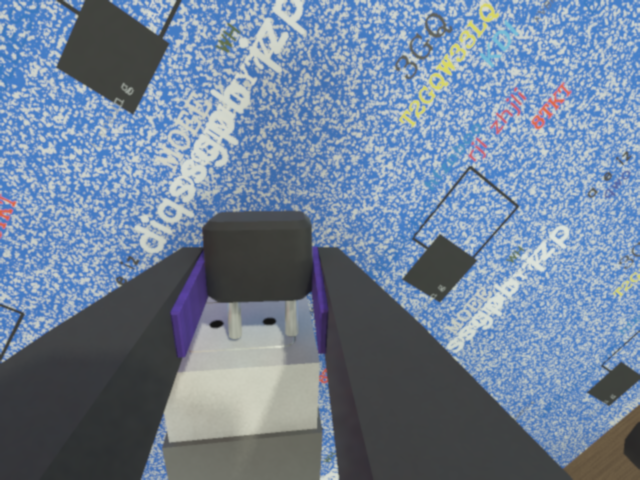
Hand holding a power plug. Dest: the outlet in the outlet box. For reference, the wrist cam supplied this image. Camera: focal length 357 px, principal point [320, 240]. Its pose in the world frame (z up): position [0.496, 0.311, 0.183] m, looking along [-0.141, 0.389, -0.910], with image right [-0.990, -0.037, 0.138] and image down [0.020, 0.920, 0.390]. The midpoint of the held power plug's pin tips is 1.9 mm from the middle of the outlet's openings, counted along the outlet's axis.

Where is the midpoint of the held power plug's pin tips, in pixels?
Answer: [264, 335]
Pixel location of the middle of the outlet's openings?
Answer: [243, 322]
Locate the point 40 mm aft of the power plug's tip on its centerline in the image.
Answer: [259, 219]
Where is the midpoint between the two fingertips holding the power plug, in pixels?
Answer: [262, 263]
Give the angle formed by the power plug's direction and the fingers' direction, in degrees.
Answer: 100 degrees
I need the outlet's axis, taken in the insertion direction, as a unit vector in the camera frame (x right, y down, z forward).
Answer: [-0.04, 0.92, 0.39]
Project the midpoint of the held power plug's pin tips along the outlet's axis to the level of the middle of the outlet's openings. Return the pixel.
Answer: [264, 339]
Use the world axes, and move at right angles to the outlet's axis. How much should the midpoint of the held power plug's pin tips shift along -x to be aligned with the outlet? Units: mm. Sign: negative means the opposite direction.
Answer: -7.6
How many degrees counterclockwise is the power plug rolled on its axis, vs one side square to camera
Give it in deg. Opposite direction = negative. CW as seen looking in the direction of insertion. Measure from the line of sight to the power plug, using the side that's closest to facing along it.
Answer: -5
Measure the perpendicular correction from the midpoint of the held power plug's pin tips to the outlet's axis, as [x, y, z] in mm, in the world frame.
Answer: [7.6, 0.0, -10.4]
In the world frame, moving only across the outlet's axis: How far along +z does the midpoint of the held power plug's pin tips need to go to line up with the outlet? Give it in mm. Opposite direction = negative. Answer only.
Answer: -10.4
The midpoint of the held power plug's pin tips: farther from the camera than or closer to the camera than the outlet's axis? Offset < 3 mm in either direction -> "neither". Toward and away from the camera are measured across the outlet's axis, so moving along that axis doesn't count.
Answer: Closer
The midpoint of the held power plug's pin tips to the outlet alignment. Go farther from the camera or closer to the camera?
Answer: Farther
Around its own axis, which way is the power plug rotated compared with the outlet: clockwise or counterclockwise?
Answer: Clockwise
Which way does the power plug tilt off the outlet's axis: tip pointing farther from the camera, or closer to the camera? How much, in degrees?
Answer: Closer, 10 degrees
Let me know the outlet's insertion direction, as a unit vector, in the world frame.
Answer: [0.00, 1.00, 0.00]
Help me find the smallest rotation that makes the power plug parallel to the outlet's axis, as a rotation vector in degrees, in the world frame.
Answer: [-10, 0, -1]
